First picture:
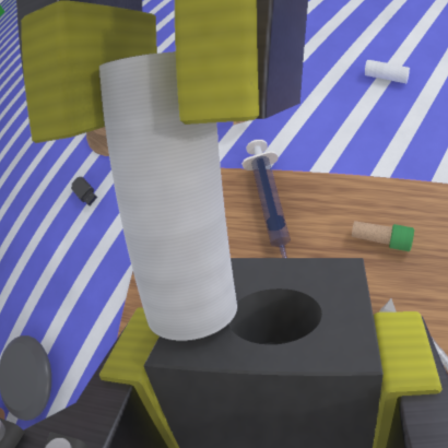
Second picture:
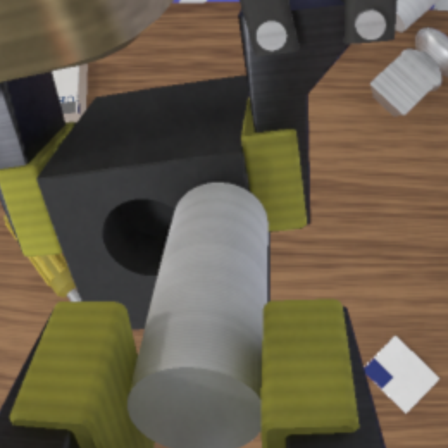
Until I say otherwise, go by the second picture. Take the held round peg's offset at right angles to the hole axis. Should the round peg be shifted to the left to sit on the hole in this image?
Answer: Yes
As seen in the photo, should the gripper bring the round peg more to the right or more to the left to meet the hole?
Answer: It should bring it more to the left.
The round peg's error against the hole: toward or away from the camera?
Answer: Toward
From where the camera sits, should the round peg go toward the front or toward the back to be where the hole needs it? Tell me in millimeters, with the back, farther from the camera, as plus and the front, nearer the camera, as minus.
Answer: +8.0 mm
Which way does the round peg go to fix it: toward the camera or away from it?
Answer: Away from the camera, 8.0 mm.
